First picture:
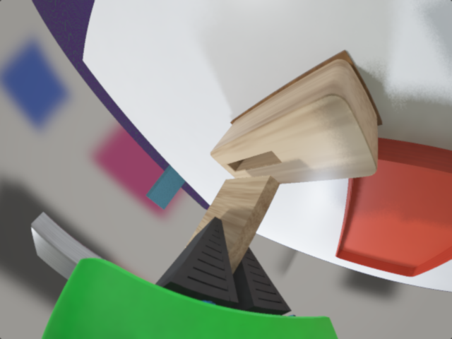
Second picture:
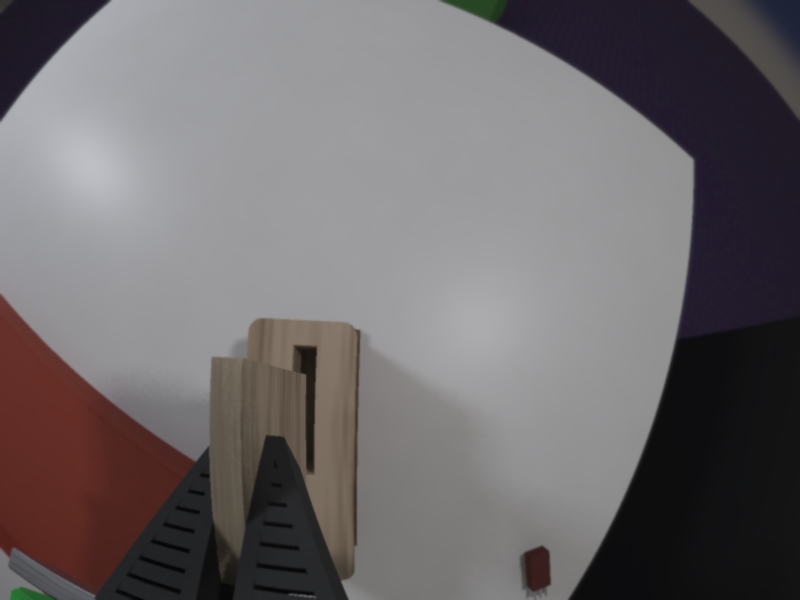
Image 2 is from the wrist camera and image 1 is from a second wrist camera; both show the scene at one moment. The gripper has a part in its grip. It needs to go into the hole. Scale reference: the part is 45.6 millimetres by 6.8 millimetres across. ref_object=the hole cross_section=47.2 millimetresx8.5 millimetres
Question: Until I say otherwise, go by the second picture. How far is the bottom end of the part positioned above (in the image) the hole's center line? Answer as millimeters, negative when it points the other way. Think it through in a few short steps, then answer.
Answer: Leading end at [295, 444], hole at [303, 411]
Gap along the axis ≈ 13.9 mm
Pushed straight in, it lands at [301, 436]
Its miss has a component of 25.0 px toward the bottom of the picture
Scale that way ≈ 2.73 px/mm
Offset = 25.0 / 2.73 = 9.2 mm
So: -9.2
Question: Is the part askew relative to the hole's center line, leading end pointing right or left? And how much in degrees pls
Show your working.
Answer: Leading end at [295, 444]
50 mm back along its center line: [233, 476]
If it were straight, that would be at [256, 494]
The difference has a component of 22.3 px left
At about 4.97 px/mm, that's 22.3 / 4.97 = 4.5 mm
Its rear end leans asin(4.5 / 50) = 5° that way, so its leading end points right
So: right, 5°
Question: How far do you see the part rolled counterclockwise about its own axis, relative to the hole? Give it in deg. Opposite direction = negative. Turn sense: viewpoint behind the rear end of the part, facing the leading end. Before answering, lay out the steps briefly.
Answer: Across its leading end, its midline runs from [296, 374] to [297, 510]
Matched to the hole, that would run from [297, 374] to [295, 510]
So it's rolled about 2° counterclockwise
So: 2
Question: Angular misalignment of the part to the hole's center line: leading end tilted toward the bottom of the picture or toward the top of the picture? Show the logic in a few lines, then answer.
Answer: Leading end at [295, 444]
50 mm back along its center line: [233, 476]
If it were straight, that would be at [256, 494]
The difference has a component of 15.1 px toward the top of the picture
At about 4.85 px/mm, that's 15.1 / 4.85 = 3.1 mm
Its rear end leans asin(3.1 / 50) = 4° that way, so its leading end points toward the bottom of the picture
So: down
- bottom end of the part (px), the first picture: [248, 180]
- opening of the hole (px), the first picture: [249, 163]
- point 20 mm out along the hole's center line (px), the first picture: [233, 189]
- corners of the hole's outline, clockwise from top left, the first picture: [226, 164], [271, 151], [281, 162], [235, 171]
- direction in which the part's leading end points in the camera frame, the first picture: [0.49, -0.82, 0.30]
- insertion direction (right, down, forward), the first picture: [0.53, -0.76, 0.38]
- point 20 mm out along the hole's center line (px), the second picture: [294, 419]
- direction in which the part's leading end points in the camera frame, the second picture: [-0.04, 0.25, 0.97]
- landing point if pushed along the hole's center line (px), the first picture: [259, 161]
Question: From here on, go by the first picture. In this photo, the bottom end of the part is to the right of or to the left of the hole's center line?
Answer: right
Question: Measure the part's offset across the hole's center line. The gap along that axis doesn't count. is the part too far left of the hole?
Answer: no
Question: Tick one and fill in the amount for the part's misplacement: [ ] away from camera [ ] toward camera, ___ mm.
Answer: Toward camera, 8.1 mm
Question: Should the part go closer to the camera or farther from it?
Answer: Farther
